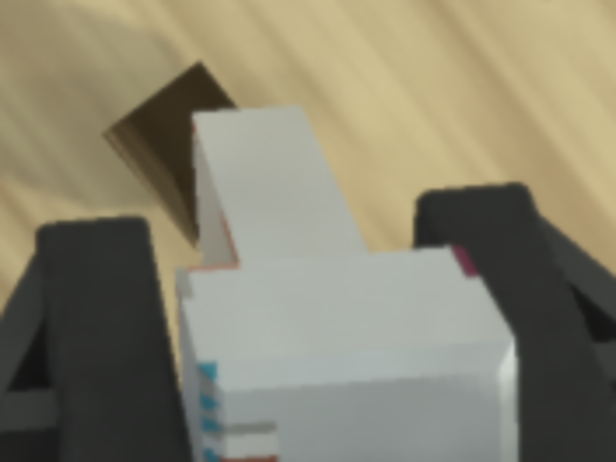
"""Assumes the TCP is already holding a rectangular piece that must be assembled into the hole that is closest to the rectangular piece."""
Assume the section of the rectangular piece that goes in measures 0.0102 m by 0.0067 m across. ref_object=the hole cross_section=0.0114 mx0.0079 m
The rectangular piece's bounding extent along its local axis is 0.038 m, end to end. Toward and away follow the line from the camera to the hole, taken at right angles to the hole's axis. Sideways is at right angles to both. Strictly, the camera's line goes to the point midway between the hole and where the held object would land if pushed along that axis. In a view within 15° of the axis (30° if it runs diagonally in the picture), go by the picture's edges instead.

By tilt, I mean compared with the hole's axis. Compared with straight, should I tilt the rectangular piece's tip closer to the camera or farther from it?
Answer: Farther from the camera.
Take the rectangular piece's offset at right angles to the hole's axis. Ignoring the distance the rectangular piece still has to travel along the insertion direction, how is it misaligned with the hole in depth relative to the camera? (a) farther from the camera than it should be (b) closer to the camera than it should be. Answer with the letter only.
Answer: a
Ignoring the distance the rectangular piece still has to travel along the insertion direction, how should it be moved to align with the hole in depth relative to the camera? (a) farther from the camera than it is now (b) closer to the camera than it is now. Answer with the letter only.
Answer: b
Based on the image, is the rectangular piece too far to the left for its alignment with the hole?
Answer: No
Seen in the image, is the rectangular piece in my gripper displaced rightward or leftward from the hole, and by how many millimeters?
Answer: Rightward, 2 mm
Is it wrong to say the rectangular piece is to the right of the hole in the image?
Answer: No
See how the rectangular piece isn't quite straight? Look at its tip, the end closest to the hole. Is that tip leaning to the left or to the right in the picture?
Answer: Right
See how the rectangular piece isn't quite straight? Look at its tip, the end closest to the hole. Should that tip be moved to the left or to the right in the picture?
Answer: Left
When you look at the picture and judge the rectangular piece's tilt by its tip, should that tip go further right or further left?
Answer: The tip should go further left.
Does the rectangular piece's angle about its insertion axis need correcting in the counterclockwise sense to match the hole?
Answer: Yes.
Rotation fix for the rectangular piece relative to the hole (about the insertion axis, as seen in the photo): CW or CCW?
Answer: CCW
